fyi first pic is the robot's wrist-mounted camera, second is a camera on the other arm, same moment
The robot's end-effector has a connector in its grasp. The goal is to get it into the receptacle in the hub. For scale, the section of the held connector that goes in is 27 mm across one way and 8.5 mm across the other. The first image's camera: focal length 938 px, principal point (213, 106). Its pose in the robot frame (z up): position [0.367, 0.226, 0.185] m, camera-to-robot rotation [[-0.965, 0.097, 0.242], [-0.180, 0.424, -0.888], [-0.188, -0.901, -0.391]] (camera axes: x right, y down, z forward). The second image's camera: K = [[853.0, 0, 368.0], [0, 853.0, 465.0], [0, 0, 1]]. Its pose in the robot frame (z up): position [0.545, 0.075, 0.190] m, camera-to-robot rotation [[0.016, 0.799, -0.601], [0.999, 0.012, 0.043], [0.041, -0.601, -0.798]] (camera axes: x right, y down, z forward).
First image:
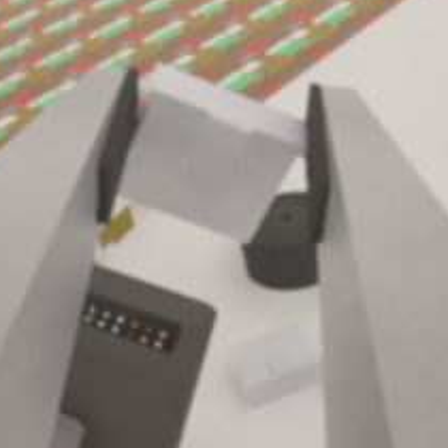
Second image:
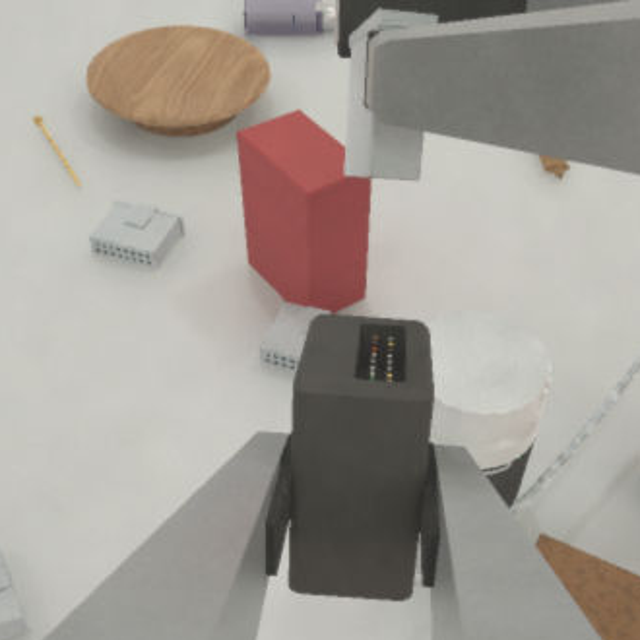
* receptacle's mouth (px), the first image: (112, 316)
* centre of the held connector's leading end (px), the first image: (181, 205)
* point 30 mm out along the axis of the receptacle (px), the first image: (138, 193)
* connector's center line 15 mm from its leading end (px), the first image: (212, 143)
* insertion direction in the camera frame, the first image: [-0.21, 0.85, 0.48]
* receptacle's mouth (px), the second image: (382, 350)
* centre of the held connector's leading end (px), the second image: (379, 178)
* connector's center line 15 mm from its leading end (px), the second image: (385, 83)
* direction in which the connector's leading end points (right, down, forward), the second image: [-0.07, 0.95, 0.32]
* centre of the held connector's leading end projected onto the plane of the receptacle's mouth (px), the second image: (368, 334)
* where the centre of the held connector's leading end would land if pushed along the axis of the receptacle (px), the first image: (153, 320)
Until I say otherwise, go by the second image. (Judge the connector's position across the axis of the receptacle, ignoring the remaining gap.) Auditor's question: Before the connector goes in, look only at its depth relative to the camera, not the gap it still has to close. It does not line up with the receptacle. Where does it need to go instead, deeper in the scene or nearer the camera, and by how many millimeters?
Nearer the camera, 7.8 mm
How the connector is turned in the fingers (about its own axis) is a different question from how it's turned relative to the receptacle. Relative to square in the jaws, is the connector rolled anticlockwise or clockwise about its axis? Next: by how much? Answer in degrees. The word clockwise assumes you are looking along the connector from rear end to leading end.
1° clockwise
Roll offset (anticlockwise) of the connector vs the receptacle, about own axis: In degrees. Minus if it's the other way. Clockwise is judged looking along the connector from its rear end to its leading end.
11
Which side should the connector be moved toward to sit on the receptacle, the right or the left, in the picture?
right
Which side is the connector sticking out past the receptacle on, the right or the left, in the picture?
left
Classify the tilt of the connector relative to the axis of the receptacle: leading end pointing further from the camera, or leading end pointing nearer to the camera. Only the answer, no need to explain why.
nearer
